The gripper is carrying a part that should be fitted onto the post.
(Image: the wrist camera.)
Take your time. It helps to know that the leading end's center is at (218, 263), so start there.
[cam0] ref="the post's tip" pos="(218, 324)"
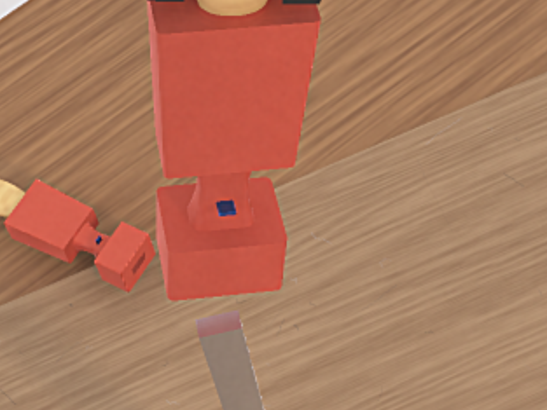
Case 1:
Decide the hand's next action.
Tilt the part's back end 12 degrees left and 10 degrees towards the camera, pivoting on its leading end. Move the part 2.2 mm left and 2.2 mm towards the camera. Then guide it straight on.
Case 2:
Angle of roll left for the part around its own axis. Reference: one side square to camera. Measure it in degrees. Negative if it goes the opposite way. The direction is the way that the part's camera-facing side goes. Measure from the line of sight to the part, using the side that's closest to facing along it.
-12
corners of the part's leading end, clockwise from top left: (155, 236), (265, 226), (282, 291), (167, 303)
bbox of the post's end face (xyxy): [195, 309, 242, 338]
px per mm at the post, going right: 7.1
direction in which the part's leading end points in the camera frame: [-0.01, 0.64, 0.77]
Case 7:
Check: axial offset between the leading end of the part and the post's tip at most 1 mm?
no
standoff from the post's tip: 12.4 mm
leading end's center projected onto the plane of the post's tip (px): (230, 306)
